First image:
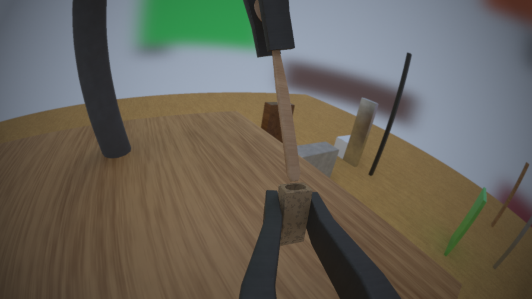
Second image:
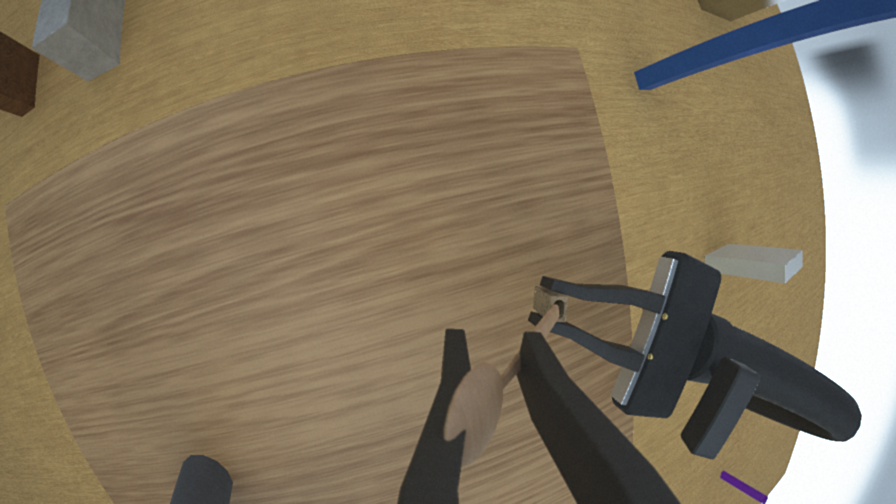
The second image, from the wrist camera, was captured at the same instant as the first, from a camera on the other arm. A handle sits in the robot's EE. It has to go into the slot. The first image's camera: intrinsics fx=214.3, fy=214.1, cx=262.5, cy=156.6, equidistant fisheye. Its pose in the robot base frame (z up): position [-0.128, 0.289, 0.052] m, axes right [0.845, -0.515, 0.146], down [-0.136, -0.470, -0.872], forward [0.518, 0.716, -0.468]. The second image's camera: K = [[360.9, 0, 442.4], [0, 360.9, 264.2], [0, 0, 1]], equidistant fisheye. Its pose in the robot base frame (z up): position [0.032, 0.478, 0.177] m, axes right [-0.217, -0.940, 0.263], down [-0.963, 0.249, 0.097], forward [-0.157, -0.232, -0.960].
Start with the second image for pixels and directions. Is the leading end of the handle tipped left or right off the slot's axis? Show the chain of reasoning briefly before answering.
Leading end at (556, 310)
50 mm back along its center line: (542, 330)
If it were straight, that would be at (587, 332)
The difference has a component of 41.9 px left
At about 1.76 px/mm, that's 41.9 / 1.76 = 23.8 mm
Its tail end leans asin(23.8 / 50) = 28° that way, so its leading end points right
Final answer: Right
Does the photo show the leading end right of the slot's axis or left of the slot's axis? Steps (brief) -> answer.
Leading end at (556, 310), slot at (558, 309)
Gap along the axis ≈ 2.9 mm
Pushed straight in, it lands at (555, 309)
Its miss has a component of 3.6 px left
Scale that way ≈ 1.4 px/mm
Offset = 3.6 / 1.4 = 2.6 mm
Final answer: Left
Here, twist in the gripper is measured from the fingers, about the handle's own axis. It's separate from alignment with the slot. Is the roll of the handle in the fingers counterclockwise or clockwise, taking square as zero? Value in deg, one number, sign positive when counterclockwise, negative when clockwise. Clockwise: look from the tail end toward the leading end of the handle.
13
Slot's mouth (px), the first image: (295, 187)
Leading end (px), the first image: (294, 181)
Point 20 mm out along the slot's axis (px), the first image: (299, 154)
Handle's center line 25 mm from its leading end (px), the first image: (289, 141)
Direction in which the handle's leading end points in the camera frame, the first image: [0.10, 0.98, -0.19]
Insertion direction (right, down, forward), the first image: [-0.06, 0.96, 0.27]
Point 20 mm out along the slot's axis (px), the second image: (569, 317)
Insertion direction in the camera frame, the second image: [-0.04, -0.12, 0.99]
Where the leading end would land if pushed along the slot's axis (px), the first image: (293, 185)
